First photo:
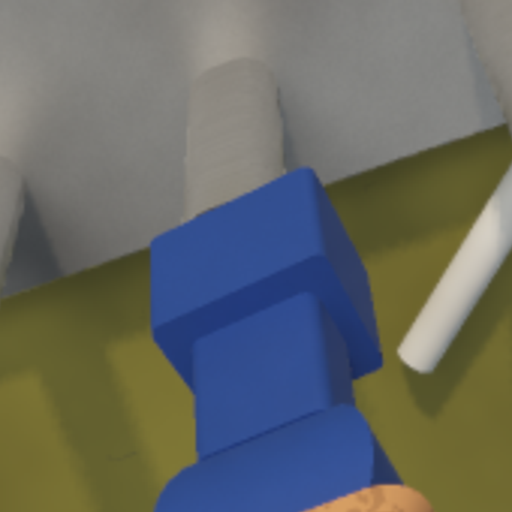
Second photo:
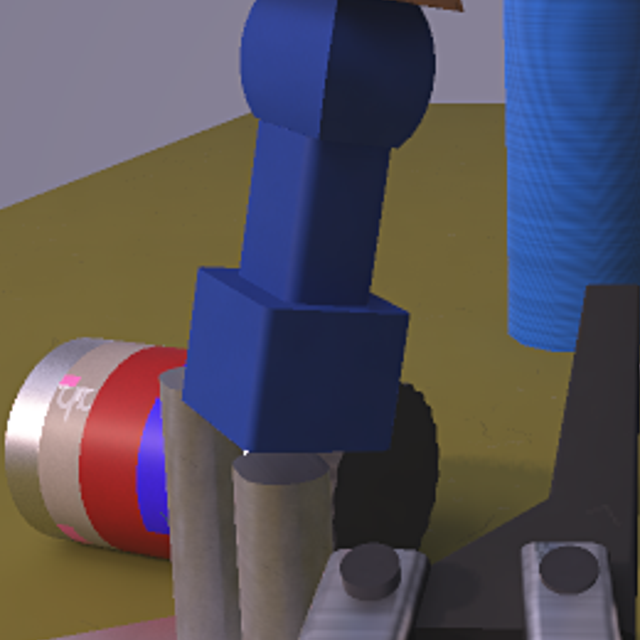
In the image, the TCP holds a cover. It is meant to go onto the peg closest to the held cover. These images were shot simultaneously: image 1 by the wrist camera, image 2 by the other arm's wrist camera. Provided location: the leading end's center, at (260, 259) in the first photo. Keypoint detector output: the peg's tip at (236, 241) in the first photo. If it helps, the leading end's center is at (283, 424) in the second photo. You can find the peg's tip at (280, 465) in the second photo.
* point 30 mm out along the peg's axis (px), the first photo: (237, 338)
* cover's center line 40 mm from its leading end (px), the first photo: (278, 440)
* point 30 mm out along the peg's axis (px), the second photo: (271, 270)
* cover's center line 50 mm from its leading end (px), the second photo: (329, 97)
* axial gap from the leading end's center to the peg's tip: 5.2 mm
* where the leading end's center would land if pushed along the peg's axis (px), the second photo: (285, 457)
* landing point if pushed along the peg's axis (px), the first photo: (259, 244)
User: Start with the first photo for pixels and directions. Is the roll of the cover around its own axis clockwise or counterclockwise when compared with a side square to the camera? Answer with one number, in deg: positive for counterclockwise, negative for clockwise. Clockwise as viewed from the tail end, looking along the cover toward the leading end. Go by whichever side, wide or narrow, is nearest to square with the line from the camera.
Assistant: +22
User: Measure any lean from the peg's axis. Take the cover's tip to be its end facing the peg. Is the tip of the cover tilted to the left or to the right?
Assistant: The tip is tilted to the left.
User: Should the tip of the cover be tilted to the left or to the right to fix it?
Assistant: The tip should be tilted to the right.
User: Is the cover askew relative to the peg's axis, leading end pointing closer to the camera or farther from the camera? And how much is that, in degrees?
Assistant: closer, 10°
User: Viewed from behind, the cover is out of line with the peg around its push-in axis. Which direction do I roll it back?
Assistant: Clockwise
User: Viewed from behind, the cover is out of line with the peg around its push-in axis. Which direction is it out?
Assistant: Counterclockwise
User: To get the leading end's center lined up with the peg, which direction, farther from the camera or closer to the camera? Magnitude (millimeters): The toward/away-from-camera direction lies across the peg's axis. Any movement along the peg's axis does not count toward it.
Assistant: closer, 0.5 mm
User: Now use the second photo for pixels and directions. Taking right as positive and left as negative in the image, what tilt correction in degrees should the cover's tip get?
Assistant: 10°
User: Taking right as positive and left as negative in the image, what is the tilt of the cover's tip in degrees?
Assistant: -10°
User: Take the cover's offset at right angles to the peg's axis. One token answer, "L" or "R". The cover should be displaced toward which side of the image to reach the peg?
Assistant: L
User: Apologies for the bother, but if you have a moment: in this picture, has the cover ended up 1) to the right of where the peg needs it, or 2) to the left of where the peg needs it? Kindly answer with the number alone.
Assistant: 1
